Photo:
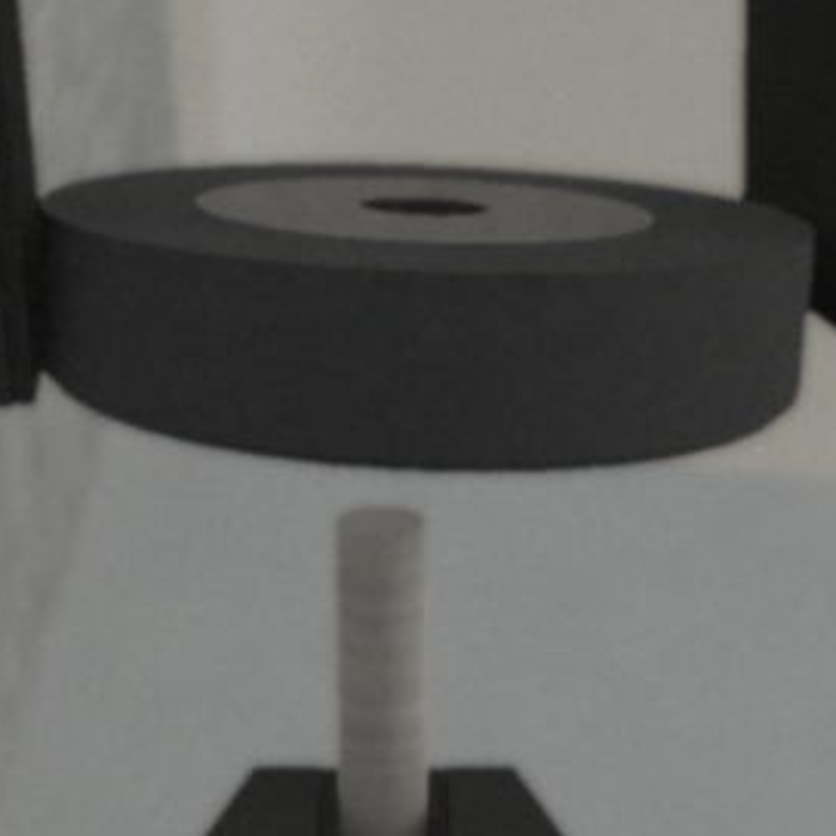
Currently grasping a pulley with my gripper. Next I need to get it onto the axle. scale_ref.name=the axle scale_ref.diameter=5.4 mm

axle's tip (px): (380, 520)
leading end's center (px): (417, 372)
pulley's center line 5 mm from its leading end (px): (420, 289)
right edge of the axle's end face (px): (426, 520)
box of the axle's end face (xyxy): [334, 505, 426, 536]
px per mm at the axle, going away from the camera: 5.8
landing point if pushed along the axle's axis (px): (417, 507)
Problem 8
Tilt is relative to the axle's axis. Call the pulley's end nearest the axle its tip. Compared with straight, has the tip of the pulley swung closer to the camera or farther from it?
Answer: closer
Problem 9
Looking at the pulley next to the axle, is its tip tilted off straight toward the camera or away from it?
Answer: Its tip is tilted off toward the camera.
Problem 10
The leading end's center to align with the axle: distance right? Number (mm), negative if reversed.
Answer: -2
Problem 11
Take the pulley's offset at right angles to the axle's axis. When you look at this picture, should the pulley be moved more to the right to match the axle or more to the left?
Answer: left
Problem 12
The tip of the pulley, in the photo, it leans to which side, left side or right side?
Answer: left
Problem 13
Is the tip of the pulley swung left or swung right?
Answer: It's swung left.
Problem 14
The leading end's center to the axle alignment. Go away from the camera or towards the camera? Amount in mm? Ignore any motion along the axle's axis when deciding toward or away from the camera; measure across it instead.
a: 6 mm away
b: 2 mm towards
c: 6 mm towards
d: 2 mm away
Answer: b
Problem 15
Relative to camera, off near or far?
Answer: Far
